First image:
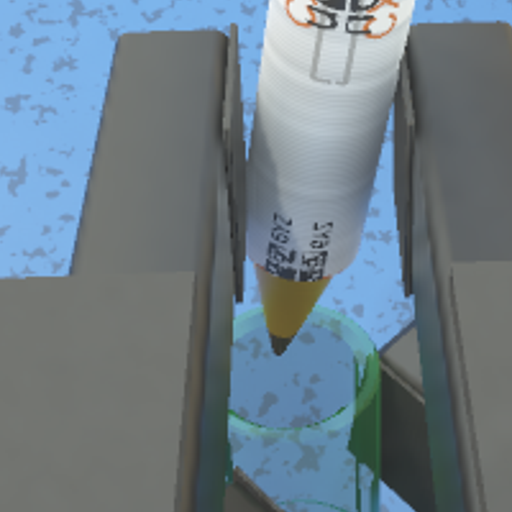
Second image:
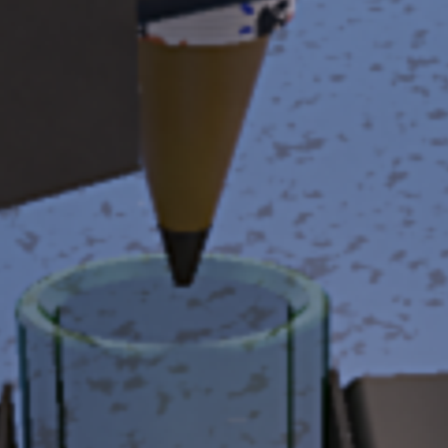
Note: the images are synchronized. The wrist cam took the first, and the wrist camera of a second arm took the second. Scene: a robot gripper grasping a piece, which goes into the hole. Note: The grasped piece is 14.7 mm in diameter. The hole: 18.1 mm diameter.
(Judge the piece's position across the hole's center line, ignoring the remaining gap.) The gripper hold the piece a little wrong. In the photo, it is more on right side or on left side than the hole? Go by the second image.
Right side

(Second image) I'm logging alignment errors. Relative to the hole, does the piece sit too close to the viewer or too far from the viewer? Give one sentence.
It sits too far from the viewer.

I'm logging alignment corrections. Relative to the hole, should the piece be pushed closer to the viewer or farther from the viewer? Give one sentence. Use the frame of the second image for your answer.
It should be pushed closer to the viewer.

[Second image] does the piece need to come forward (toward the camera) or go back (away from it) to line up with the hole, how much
forward, 3 mm

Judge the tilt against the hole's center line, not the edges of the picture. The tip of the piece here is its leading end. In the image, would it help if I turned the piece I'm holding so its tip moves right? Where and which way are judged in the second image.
Yes

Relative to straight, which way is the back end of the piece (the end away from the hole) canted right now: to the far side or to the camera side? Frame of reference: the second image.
Camera side

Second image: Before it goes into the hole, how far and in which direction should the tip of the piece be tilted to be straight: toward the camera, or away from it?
11° toward the camera

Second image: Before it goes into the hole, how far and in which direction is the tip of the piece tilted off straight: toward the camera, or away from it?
11° away from the camera
